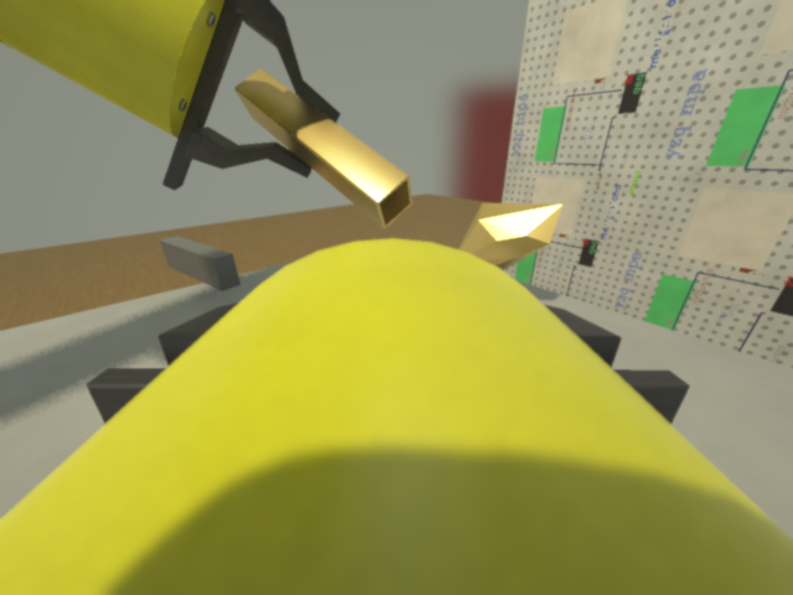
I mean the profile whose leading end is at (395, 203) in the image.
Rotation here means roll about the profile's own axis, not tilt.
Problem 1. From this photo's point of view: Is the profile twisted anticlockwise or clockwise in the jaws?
clockwise
